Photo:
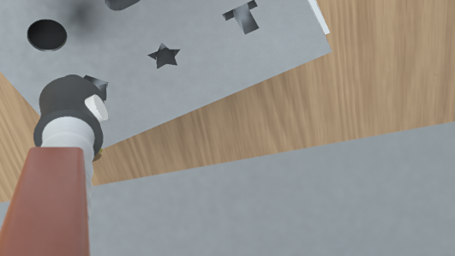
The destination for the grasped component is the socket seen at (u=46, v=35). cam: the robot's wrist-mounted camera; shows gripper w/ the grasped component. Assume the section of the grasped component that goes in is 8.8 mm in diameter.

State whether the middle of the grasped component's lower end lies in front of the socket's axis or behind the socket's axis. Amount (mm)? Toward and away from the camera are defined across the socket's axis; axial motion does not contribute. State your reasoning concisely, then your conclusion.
Tip at [73, 86], socket at [46, 35]
Gap along the axis ≈ 12.1 mm
Pushed straight in, it lands at [75, 58]
Its miss has a component of 19.5 px away from the viewer
Scale that way ≈ 2.95 px/mm
Offset = 19.5 / 2.95 = 6.6 mm
Final answer: 6.6 mm behind

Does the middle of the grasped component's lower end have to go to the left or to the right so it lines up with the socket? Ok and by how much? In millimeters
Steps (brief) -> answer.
Tip at [73, 86], socket at [46, 35]
Gap along the axis ≈ 12.1 mm
Pushed straight in, it lands at [75, 58]
Its miss has a component of 30.5 px to the right
Scale that way ≈ 3.7 px/mm
Offset = 30.5 / 3.7 = 8.2 mm
Final answer: 8.2 mm left

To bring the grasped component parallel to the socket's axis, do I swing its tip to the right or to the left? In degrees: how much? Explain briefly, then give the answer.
Tip at [73, 86]
20 mm back along its center line: [68, 133]
If it were straight, that would be at [68, 140]
The difference has a component of 1.0 px to the left
At about 4.23 px/mm, that's 1.0 / 4.23 = 0.2 mm
Its tail end leans asin(0.2 / 20) = 1° that way, so its tip points to the right
Final answer: 1° left

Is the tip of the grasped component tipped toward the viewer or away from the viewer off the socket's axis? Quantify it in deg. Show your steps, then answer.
If it were straight, the grasped component would be seen about 40° from end-on
It's seen about 34° from end-on
Its tail end leans 40 - 34 = 6° toward the viewer, so its tip points away from the viewer
Final answer: 6° away

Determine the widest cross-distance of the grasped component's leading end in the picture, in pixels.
29

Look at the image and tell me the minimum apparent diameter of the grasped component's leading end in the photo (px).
24

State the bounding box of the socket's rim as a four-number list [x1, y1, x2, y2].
[28, 20, 65, 50]

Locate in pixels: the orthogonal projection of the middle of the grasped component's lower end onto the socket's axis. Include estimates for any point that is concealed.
[43, 63]
